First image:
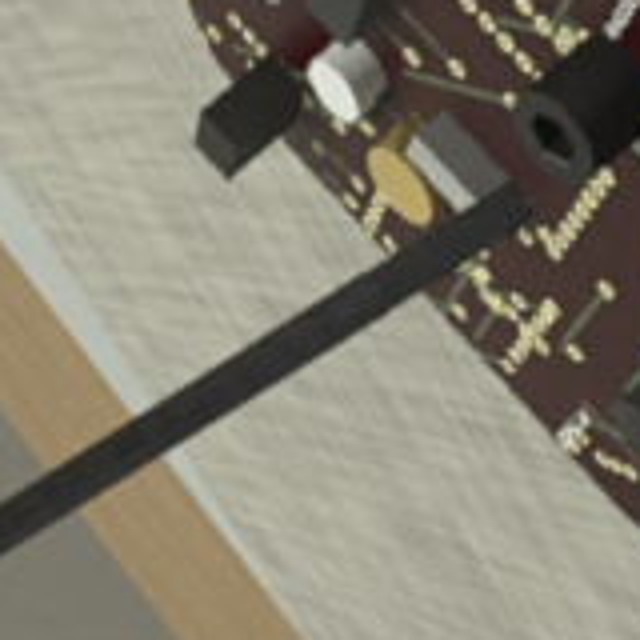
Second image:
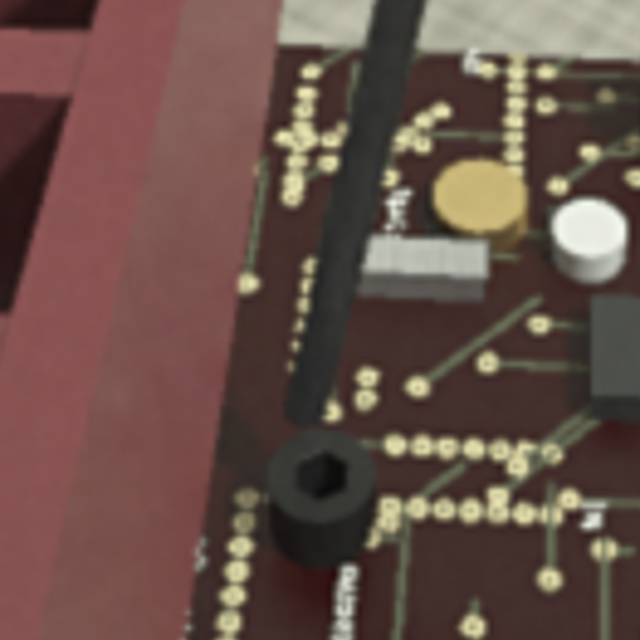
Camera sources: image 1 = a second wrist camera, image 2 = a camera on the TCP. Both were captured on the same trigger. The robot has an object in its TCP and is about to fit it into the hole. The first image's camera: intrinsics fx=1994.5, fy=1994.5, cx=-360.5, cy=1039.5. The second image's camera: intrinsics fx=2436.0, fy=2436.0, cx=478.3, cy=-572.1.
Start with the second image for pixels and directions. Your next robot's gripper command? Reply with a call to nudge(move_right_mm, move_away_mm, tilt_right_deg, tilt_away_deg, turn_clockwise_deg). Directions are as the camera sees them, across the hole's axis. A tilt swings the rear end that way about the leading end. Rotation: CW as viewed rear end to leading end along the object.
nudge(1.1, -2.6, -12, -9, 0)
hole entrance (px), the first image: [552, 139]
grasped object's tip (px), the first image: [521, 201]
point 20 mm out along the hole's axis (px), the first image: [297, 353]
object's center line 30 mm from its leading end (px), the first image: [106, 463]
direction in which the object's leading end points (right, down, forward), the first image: [0.82, -0.47, -0.32]
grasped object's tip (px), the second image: [303, 414]
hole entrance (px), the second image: [321, 474]
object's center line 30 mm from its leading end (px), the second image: [391, 38]
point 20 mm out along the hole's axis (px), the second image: [317, 263]
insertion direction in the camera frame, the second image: [-0.02, 0.87, 0.49]
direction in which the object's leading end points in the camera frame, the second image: [-0.21, 0.92, 0.33]
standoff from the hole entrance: 2.8 mm
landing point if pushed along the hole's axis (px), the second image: [304, 441]
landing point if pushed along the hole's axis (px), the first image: [556, 171]
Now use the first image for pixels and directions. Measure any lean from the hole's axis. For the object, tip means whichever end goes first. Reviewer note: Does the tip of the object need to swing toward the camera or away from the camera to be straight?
The tip needs to swing 12° away from the camera.
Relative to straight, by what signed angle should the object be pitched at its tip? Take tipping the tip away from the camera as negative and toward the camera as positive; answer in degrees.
-12°
